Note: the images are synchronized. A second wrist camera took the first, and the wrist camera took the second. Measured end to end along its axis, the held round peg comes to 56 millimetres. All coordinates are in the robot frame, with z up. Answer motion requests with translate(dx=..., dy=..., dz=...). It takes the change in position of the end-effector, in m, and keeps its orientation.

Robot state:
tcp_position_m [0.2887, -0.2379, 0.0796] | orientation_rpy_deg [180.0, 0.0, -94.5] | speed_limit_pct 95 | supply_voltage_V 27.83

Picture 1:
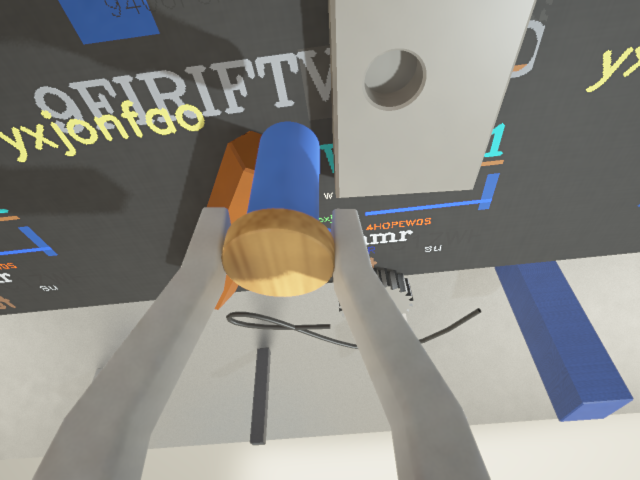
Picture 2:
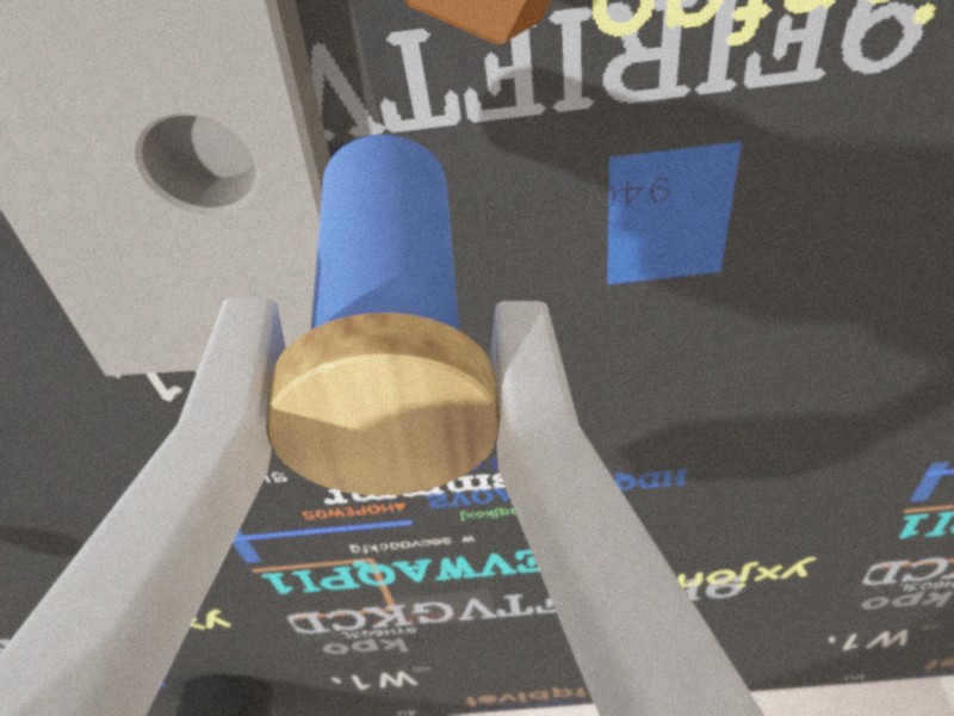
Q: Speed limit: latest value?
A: 95%
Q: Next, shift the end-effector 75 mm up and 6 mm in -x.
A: translate(dx=-0.0060, dy=0.0000, dz=0.0750)
